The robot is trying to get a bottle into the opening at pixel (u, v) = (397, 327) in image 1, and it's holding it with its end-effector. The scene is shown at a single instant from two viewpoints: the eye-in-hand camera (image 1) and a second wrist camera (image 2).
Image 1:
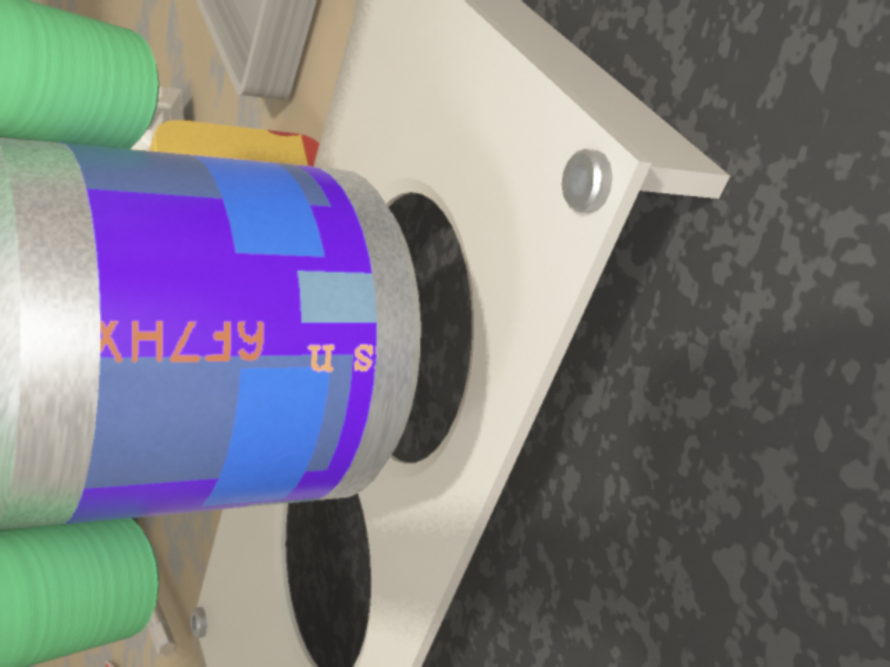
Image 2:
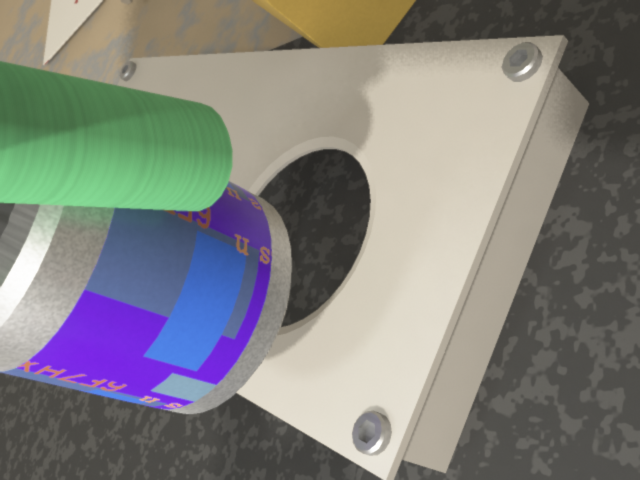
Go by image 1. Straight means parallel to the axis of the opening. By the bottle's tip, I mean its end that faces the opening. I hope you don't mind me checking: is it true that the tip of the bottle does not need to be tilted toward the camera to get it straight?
No

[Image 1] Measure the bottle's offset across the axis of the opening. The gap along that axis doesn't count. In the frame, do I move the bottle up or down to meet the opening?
up

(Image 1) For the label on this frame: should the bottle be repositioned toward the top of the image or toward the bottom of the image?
Top

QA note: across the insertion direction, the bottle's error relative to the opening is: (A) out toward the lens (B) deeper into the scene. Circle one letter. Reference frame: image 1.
A

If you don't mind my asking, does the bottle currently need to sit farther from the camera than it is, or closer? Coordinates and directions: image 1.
farther

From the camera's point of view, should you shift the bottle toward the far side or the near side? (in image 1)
The far side
